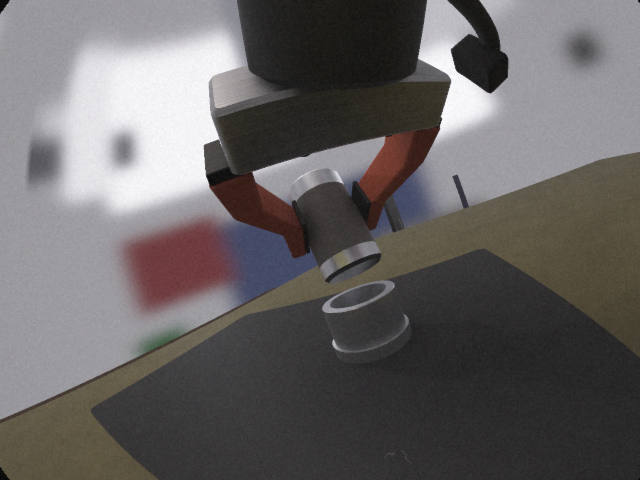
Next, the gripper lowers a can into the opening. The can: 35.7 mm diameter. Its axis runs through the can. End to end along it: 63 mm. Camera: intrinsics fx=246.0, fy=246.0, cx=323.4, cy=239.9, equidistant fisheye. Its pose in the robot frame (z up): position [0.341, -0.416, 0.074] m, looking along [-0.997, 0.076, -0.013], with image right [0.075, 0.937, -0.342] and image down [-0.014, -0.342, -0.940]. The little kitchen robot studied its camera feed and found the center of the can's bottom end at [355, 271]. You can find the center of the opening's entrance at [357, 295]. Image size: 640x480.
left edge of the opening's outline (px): [329, 304]
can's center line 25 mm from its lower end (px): [337, 234]
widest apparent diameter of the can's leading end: 56 px
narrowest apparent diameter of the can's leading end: 9 px
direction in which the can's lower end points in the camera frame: [0.39, 0.86, -0.33]
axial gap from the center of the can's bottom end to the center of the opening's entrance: 16.4 mm
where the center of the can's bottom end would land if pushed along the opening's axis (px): [364, 297]
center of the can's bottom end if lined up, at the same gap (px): [349, 270]
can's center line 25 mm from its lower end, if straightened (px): [340, 230]
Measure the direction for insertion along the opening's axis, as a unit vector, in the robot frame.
[0.00, 0.00, -1.00]
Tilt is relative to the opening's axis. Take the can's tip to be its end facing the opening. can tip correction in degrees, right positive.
-6
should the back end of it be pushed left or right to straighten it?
right
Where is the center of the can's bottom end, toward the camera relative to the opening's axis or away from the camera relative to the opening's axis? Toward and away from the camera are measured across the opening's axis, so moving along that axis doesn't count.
toward
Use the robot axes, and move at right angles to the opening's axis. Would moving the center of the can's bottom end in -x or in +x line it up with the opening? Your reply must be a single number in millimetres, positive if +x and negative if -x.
-10.5
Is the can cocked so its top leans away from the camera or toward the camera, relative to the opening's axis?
away
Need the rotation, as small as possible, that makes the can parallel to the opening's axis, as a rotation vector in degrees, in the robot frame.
[-3, 20, 0]
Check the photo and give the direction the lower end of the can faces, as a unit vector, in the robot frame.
[0.35, 0.05, -0.94]
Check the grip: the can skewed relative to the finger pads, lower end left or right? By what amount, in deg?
right, 1°
